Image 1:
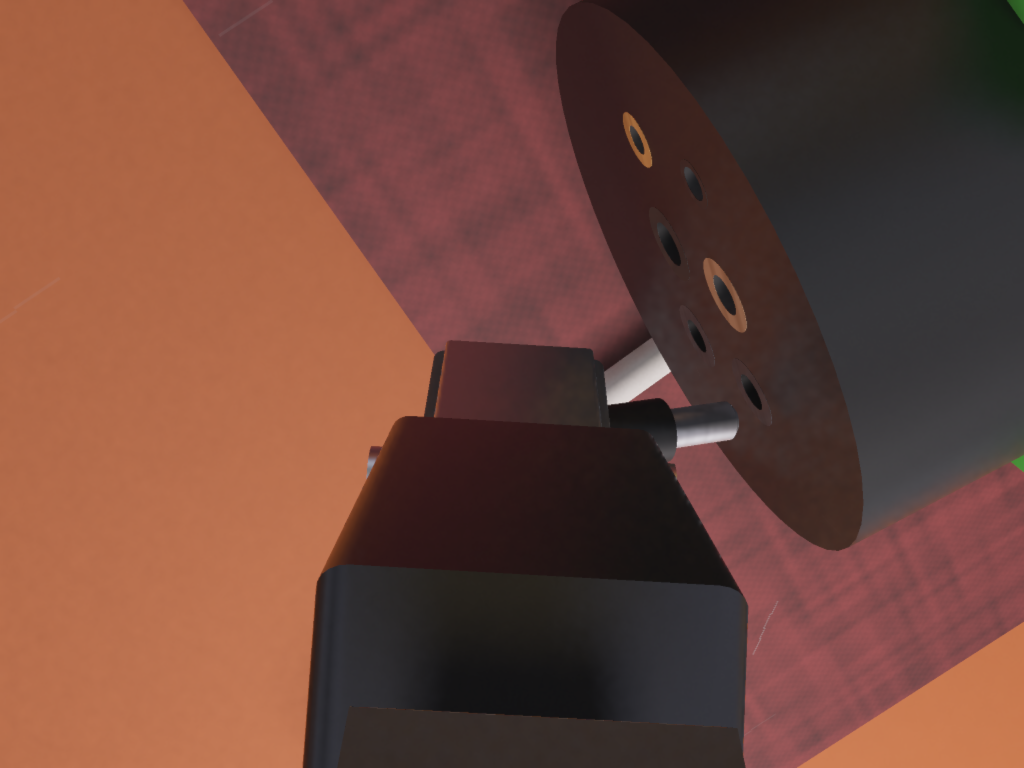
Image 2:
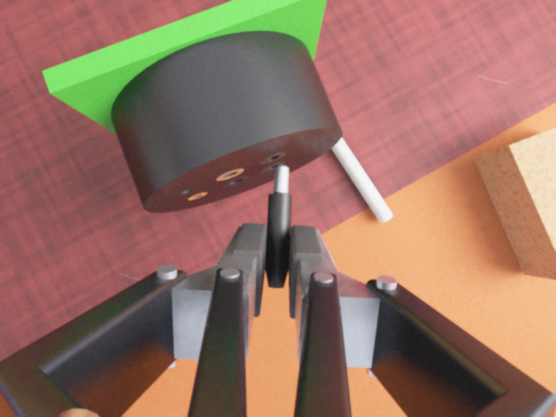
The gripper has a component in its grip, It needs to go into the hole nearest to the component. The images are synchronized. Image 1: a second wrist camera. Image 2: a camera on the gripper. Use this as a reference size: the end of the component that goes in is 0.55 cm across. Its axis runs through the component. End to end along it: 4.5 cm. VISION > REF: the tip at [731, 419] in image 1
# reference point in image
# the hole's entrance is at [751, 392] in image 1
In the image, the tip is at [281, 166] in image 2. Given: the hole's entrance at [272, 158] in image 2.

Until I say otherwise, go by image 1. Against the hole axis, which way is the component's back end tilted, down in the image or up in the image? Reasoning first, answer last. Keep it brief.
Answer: Tip at [731, 419]
10 mm back along its center line: [668, 429]
If it were straight, that would be at [669, 451]
The difference has a component of 20.7 px up in the image
At about 7.21 px/mm, that's 20.7 / 7.21 = 2.9 mm
Its back end leans asin(2.9 / 10) = 17° that way, so its tip points down in the image
=> up
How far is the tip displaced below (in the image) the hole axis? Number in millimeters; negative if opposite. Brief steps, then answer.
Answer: Tip at [731, 419], hole at [751, 392]
Gap along the axis ≈ 4.2 mm
Pushed straight in, it lands at [758, 406]
Its miss has a component of 15.6 px down in the image
Scale that way ≈ 7.12 px/mm
Offset = 15.6 / 7.12 = 2.2 mm
=> 2.2
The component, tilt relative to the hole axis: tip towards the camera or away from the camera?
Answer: away
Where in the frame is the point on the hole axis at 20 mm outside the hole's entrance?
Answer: [626, 456]
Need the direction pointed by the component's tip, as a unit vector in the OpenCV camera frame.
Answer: [0.94, -0.12, 0.31]
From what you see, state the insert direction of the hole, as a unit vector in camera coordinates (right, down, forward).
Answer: [0.89, -0.45, 0.07]
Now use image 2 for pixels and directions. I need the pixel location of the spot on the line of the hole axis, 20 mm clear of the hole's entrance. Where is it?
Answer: [291, 207]
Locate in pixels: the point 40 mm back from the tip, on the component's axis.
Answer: [276, 273]
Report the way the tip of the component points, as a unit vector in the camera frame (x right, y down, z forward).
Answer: [0.05, -0.99, 0.10]
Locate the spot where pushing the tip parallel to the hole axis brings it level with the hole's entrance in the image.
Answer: [277, 155]
